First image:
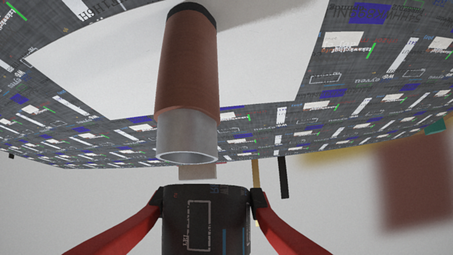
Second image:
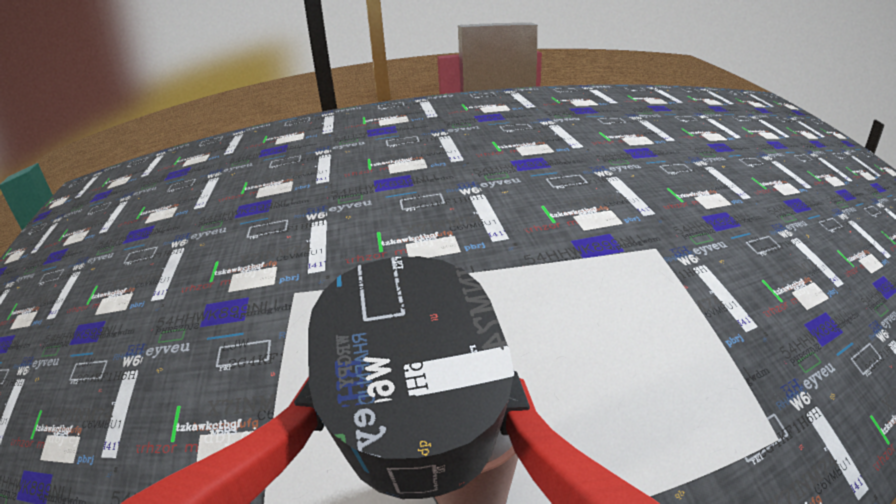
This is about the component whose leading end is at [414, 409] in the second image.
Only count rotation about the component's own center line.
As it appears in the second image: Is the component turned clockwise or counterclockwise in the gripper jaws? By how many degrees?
Counterclockwise, 12 deg
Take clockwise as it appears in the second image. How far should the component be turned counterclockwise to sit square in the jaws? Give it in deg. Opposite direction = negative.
-12
